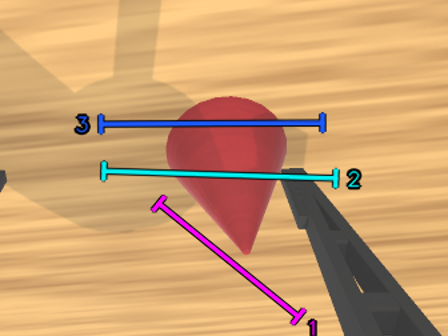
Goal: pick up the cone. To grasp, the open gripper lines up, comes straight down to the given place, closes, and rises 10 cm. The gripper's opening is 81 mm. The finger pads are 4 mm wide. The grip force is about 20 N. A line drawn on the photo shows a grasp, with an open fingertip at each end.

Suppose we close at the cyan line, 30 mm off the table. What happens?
A finger catches its edge, and pushes it aside.
